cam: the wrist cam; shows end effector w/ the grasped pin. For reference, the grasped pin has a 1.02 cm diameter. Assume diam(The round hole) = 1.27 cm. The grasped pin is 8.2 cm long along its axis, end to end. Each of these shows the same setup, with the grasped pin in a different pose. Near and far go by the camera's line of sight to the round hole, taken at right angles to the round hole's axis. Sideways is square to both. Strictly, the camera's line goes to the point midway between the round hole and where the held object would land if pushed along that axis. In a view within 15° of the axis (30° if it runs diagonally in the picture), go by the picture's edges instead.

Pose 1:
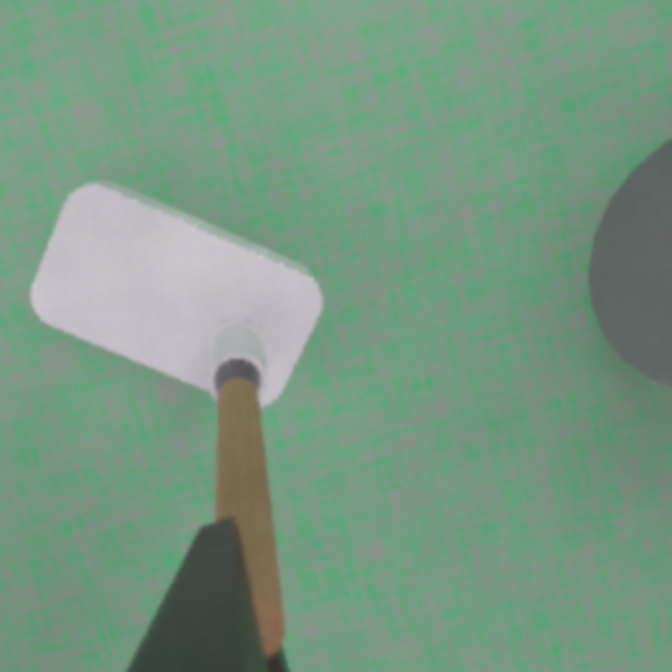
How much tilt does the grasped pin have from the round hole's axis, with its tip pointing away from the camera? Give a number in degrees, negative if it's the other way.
0
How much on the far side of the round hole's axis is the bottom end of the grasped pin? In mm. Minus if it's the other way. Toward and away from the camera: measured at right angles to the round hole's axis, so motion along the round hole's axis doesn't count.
0.0
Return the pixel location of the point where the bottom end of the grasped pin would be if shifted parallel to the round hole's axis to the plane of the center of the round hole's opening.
x=237, y=380

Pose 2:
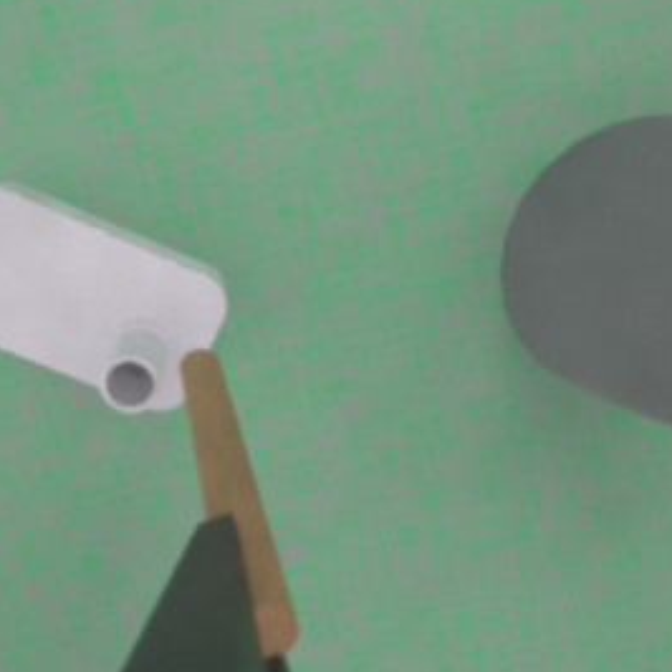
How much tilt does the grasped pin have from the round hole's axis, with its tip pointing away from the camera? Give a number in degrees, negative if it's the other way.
-4
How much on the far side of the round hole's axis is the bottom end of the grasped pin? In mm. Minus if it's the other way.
-12.7
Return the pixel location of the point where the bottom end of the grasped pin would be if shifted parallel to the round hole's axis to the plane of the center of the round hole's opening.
x=201, y=354

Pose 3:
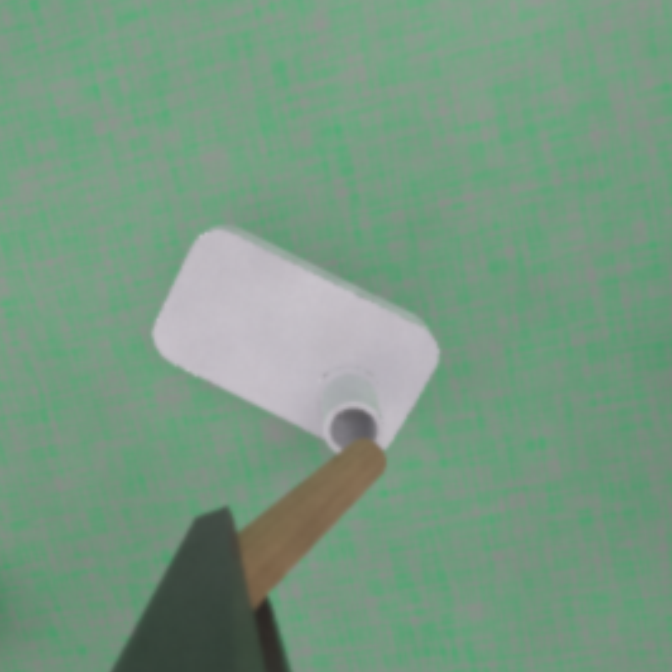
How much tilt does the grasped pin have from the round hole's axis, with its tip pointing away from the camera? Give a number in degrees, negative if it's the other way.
+11
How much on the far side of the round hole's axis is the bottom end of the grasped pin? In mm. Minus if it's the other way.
-0.8
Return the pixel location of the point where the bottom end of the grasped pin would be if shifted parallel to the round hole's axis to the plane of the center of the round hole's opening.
x=359, y=426

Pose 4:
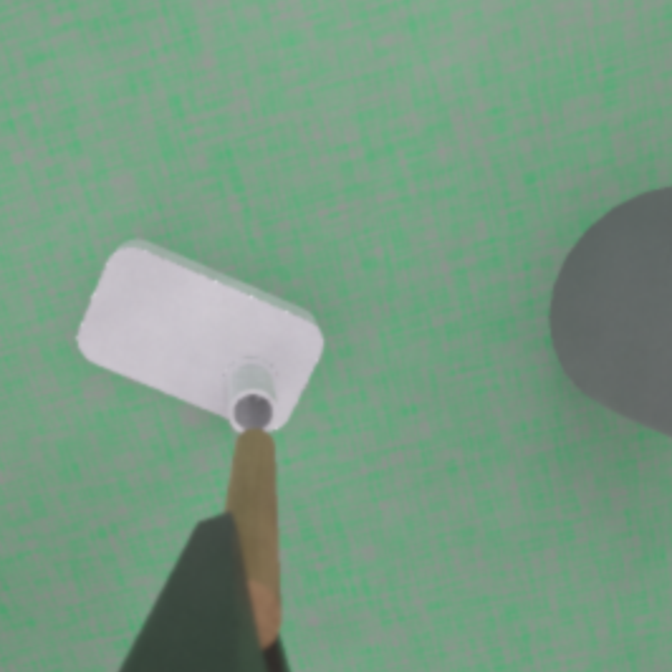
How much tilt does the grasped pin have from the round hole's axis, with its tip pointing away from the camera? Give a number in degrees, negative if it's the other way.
+11
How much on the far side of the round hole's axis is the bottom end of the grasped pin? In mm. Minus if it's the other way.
-11.3
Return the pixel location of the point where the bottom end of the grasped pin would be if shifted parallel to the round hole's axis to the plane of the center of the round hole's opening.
x=249, y=379

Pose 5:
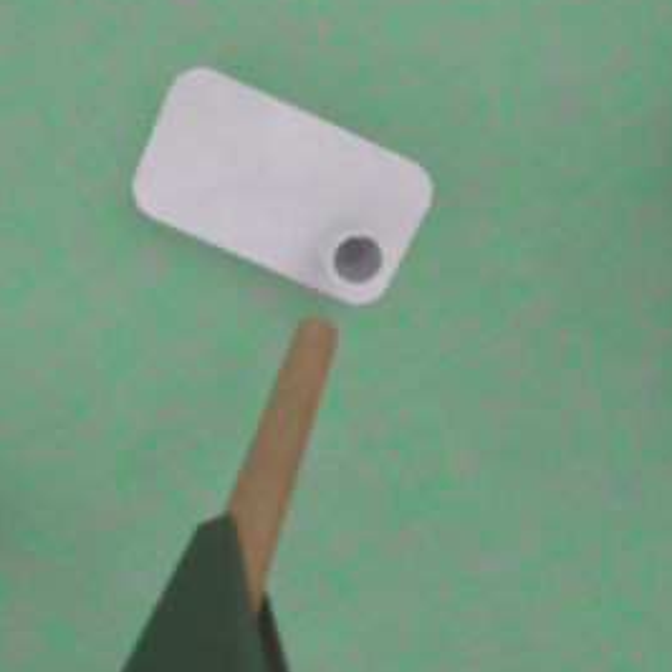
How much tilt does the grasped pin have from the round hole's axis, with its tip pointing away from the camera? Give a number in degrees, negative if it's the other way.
-5
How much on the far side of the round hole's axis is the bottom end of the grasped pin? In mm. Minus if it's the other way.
+4.9
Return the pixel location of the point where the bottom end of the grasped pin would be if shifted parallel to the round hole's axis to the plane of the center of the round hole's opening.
x=307, y=311
